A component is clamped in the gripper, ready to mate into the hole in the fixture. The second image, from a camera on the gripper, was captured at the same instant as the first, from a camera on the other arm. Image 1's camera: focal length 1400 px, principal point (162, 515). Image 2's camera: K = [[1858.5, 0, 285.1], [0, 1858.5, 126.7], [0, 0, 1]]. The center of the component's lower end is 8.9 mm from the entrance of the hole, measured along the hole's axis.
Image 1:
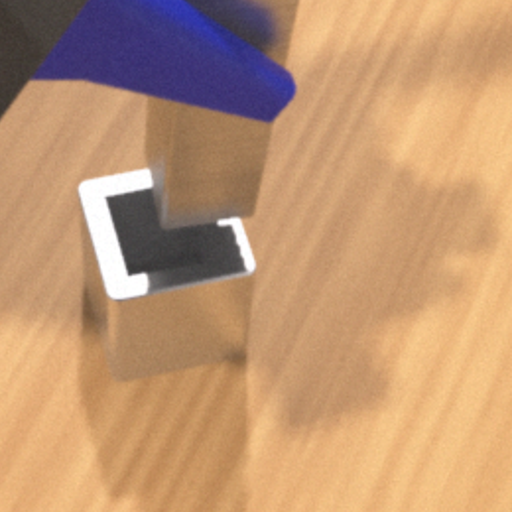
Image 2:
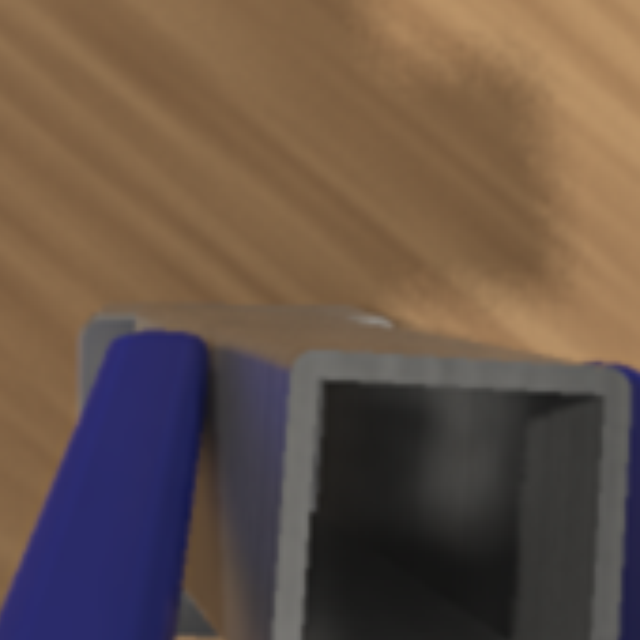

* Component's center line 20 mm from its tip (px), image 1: (209, 105)
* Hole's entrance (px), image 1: (165, 226)
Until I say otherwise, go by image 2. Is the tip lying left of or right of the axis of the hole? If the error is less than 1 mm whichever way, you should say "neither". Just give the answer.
neither
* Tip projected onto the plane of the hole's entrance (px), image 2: (231, 405)
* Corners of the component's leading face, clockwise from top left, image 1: (143, 146), (236, 132), (256, 216), (161, 230)
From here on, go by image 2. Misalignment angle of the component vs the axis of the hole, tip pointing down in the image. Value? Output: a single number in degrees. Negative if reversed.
0
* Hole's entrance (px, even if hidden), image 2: (237, 478)
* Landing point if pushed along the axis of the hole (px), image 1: (197, 217)
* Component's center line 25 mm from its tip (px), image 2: (309, 458)
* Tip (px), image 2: (234, 416)
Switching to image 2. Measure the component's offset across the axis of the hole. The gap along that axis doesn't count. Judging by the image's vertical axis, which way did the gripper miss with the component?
Up
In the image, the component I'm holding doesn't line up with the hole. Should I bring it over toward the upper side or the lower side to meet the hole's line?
lower
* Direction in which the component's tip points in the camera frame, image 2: [-0.20, 0.06, 0.98]
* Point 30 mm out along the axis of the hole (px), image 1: (167, 92)
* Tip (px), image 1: (199, 180)
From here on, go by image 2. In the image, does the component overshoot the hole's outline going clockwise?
Yes.
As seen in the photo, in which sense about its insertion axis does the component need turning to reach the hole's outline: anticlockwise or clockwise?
anticlockwise
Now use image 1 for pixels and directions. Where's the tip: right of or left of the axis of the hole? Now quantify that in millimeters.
Right, 5.1 mm
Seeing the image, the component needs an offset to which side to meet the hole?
The left
